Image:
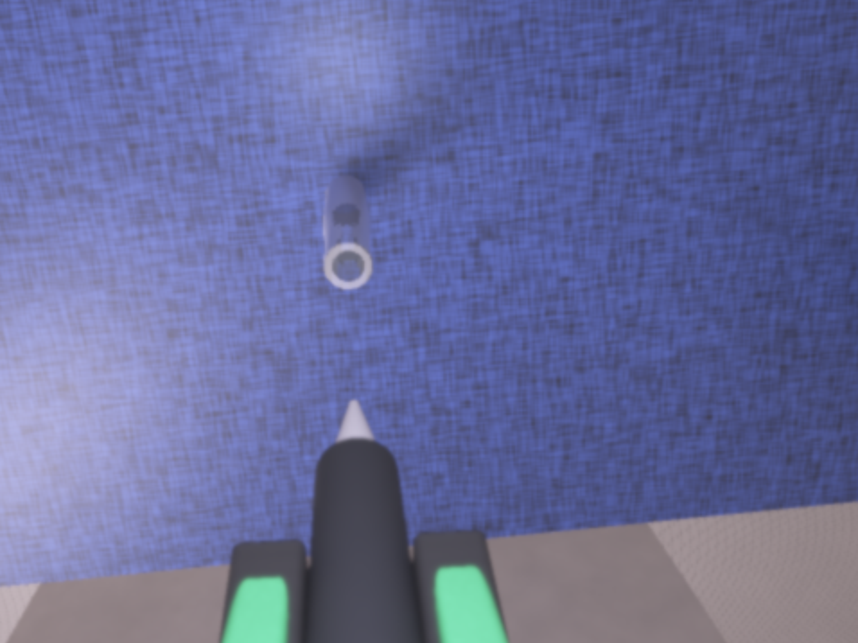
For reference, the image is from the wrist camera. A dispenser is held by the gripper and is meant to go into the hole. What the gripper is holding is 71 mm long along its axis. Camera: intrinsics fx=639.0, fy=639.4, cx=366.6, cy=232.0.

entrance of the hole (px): (348, 266)
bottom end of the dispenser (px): (353, 404)
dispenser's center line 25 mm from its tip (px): (357, 484)
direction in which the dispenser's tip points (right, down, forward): [-0.04, -0.26, 0.96]
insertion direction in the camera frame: [-0.04, -0.26, 0.96]
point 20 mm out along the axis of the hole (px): (349, 286)
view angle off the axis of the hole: 18 degrees
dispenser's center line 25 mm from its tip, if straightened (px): (357, 484)
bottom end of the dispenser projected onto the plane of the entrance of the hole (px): (348, 266)

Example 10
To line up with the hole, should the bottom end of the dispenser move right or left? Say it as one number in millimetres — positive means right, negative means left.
0.0

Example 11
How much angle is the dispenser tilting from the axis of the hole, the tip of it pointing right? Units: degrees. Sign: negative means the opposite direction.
0
